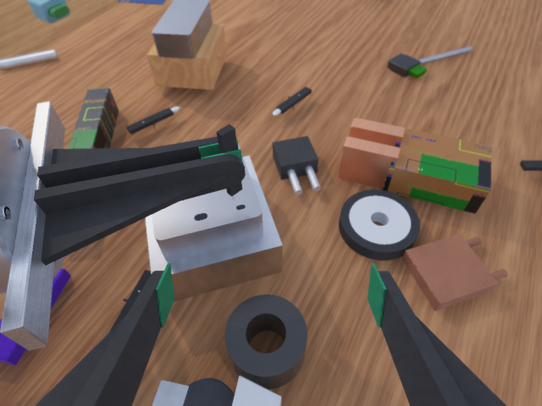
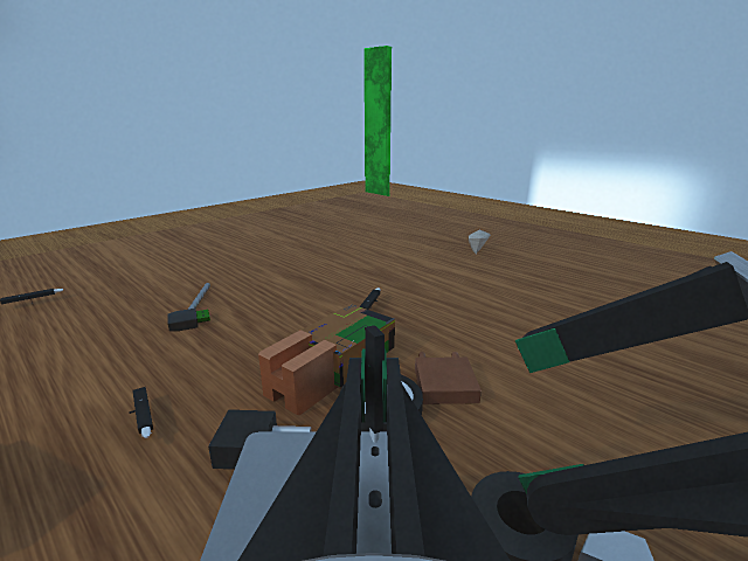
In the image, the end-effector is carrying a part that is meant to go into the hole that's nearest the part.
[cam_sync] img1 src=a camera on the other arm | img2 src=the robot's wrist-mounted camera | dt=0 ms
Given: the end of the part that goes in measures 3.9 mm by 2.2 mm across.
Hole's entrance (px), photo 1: [240, 207]
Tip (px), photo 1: [236, 200]
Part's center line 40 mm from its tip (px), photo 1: [226, 132]
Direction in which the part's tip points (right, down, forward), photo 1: [0.02, 0.63, 0.78]
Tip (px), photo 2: [374, 441]
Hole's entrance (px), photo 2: [375, 451]
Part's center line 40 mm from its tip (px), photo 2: [374, 335]
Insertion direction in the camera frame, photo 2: [0.00, 0.93, 0.38]
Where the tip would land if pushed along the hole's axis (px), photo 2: [374, 454]
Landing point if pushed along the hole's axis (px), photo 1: [237, 207]
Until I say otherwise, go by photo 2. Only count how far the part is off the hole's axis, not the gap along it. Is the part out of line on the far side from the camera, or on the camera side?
On the camera side, 1.6 mm.
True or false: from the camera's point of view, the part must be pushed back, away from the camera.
True
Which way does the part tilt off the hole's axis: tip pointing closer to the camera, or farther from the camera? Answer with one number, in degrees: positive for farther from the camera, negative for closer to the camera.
0
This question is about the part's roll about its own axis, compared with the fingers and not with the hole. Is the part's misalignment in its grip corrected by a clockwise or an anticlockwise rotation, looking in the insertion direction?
Clockwise
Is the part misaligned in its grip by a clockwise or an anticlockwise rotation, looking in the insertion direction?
Anticlockwise
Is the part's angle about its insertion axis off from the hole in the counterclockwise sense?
Yes.
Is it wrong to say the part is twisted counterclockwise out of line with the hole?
No
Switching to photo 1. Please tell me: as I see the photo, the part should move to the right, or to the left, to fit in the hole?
To the right
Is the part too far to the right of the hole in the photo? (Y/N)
N
